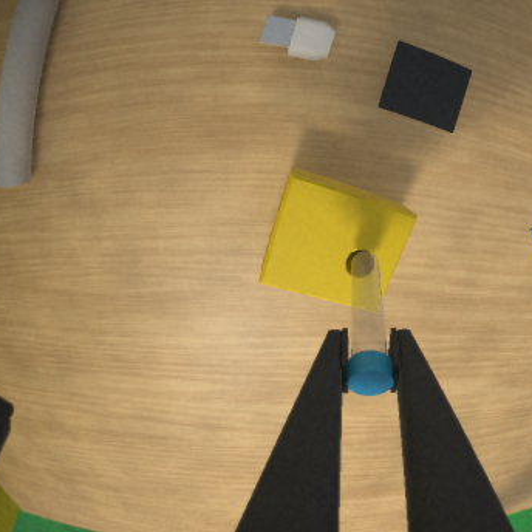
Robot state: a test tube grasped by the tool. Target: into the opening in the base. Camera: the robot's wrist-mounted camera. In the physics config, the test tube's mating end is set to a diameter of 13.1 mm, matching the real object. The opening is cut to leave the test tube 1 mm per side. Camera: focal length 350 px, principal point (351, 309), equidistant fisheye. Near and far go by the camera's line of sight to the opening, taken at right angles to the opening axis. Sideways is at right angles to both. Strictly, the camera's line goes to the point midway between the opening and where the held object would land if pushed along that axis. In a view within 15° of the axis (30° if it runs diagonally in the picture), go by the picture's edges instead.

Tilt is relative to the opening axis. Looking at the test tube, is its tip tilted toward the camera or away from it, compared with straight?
toward
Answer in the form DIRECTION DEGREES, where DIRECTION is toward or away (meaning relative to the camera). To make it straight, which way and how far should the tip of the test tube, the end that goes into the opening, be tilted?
away 9.3
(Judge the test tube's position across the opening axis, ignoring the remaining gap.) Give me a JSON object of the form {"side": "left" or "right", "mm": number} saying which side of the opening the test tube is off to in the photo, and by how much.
{"side": "right", "mm": 3}
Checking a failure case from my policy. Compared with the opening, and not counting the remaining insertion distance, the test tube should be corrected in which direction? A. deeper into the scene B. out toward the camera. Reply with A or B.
A
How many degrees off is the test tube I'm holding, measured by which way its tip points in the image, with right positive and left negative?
14.6°
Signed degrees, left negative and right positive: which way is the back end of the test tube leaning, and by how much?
-14.6°
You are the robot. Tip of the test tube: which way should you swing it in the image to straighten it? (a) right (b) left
b
